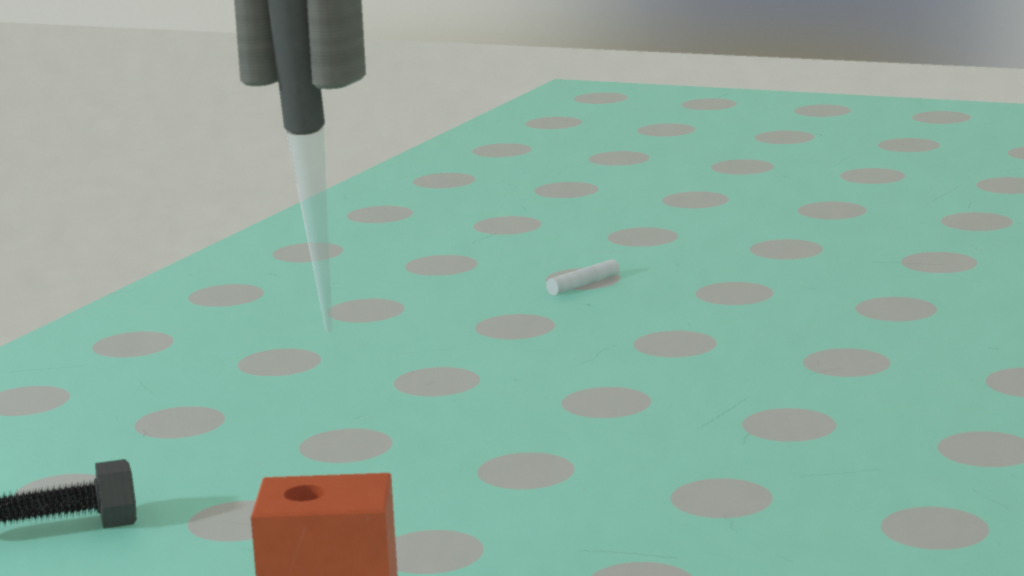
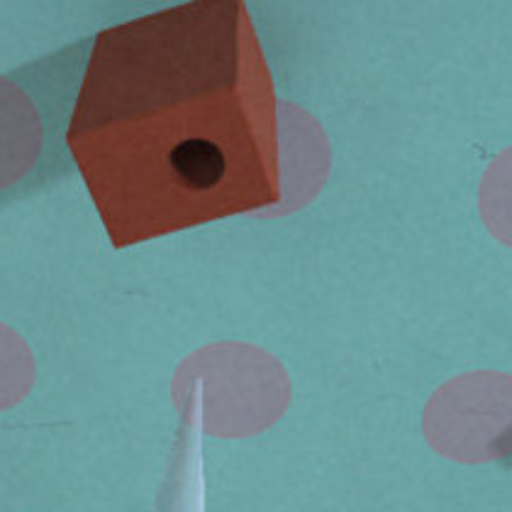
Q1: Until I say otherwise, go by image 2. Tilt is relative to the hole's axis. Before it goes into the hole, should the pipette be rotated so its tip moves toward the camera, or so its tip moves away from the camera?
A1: It should be rotated so its tip moves toward the camera.
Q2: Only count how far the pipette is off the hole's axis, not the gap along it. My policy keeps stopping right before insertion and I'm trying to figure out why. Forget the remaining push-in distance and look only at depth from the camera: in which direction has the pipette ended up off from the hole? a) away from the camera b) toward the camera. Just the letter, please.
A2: a
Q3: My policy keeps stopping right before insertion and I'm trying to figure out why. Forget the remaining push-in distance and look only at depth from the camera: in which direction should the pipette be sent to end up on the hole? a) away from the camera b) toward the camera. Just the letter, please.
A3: b
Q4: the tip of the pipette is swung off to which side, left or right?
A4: right
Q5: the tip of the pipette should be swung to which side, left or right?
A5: left
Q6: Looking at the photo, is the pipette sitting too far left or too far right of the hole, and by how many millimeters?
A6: Too far right, 2.3 mm
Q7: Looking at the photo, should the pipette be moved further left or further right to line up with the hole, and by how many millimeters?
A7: Further left, 2.3 mm
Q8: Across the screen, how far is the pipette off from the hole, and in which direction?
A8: 2.3 mm to the right
